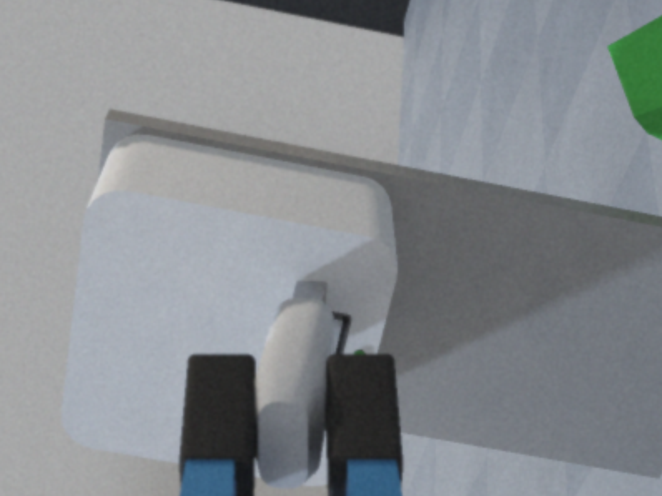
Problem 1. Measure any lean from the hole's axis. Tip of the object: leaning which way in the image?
Right
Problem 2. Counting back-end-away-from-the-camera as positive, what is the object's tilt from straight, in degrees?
-4 degrees
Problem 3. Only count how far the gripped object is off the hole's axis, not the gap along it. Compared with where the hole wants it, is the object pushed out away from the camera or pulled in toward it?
Pulled in
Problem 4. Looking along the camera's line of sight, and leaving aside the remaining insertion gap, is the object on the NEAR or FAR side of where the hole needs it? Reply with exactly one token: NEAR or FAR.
NEAR
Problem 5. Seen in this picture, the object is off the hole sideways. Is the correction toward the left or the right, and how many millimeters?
Toward the right, 2.4 mm
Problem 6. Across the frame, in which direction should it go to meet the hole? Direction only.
right
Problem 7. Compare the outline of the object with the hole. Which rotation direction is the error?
Counterclockwise
